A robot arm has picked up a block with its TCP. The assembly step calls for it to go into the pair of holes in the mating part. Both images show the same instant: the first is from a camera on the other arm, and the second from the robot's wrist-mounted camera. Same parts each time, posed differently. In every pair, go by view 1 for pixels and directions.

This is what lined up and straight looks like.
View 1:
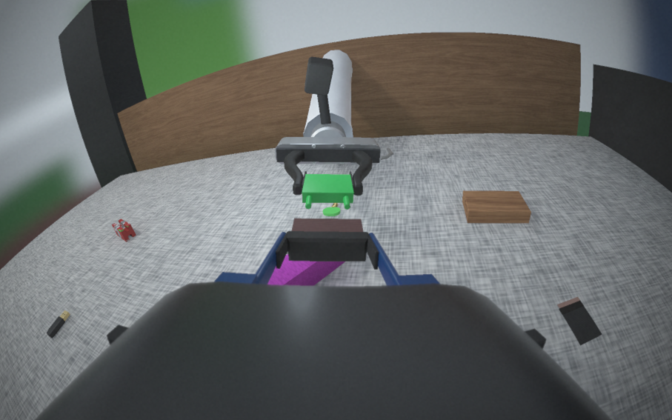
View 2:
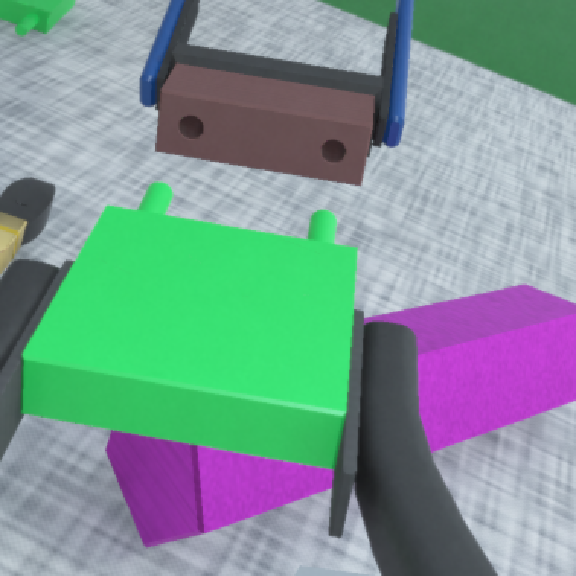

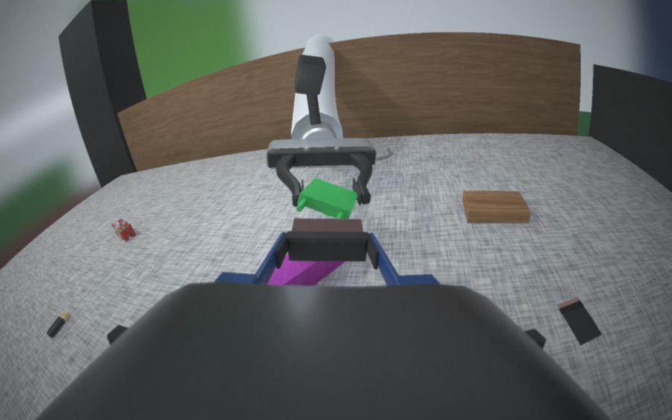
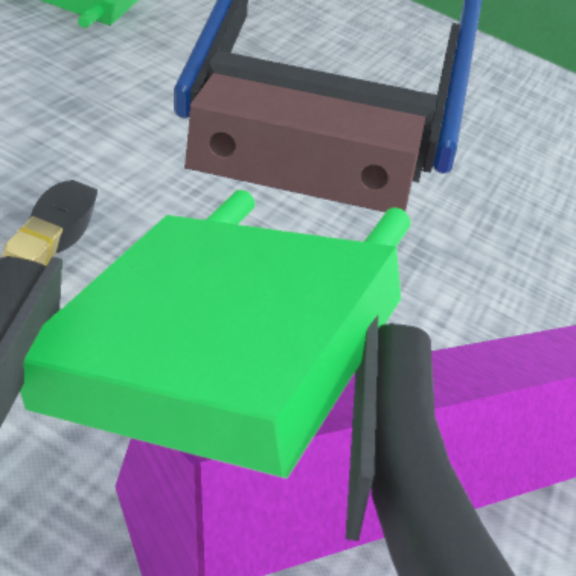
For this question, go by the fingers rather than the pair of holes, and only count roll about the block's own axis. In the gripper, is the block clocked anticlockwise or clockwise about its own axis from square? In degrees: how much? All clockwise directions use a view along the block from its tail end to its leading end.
anticlockwise, 15.7°
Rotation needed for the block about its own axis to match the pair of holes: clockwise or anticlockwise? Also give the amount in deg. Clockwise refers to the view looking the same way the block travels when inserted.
clockwise, 14.7°
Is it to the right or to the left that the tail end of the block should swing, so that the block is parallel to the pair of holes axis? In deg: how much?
left, 14.0°
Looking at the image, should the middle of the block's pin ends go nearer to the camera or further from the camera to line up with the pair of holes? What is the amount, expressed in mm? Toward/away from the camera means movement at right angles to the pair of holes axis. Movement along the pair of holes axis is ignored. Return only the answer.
nearer, 0.5 mm
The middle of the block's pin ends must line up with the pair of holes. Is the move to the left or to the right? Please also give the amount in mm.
right, 6.7 mm
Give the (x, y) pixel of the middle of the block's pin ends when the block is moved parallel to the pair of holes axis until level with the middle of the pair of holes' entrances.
[317, 227]

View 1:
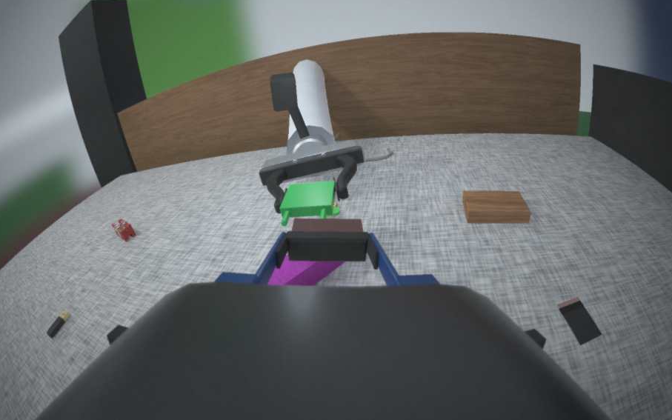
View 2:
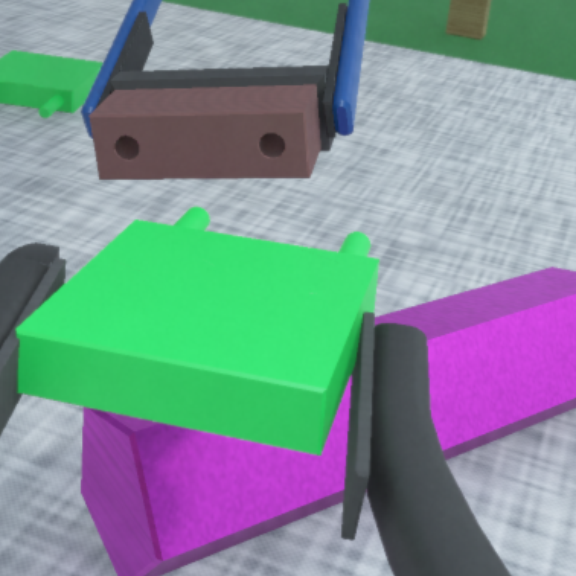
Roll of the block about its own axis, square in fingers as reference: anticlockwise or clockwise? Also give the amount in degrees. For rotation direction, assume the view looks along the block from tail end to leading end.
anticlockwise, 4.9°
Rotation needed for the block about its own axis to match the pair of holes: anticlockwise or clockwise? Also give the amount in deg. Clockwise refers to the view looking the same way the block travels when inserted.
anticlockwise, 7.5°
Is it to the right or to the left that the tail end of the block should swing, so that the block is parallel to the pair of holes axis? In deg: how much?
left, 4.1°
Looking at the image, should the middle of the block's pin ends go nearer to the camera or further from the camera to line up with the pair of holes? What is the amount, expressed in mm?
nearer, 10.1 mm
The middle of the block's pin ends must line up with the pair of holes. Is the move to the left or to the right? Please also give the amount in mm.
right, 17.1 mm
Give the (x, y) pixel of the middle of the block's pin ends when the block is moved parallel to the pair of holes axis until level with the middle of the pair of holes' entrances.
[300, 237]

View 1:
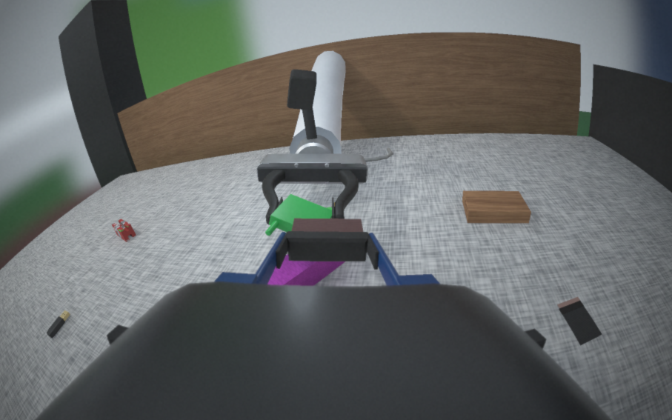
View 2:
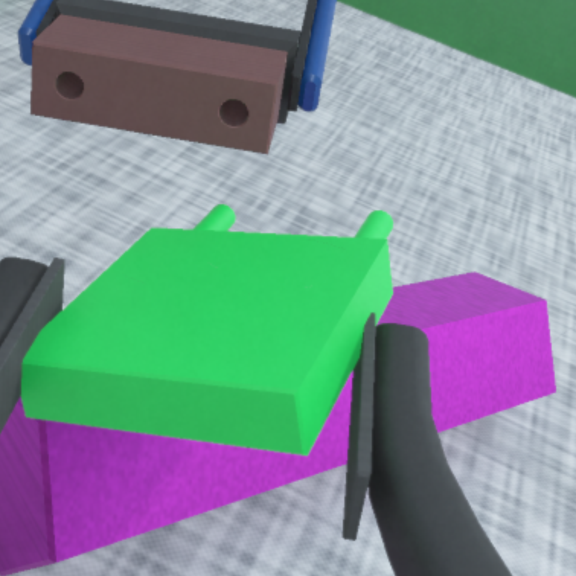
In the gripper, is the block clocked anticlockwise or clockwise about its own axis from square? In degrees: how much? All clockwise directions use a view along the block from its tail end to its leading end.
anticlockwise, 16.0°
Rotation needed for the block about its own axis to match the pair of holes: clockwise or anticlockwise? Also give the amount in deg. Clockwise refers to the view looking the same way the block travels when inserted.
clockwise, 15.9°
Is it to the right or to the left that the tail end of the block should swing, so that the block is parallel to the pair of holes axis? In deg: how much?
left, 14.8°
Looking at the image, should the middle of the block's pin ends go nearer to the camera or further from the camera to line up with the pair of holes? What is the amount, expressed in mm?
nearer, 19.0 mm
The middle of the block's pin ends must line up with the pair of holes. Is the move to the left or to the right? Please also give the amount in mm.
right, 26.3 mm
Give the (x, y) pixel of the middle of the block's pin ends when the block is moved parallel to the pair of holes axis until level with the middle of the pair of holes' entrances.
[285, 245]
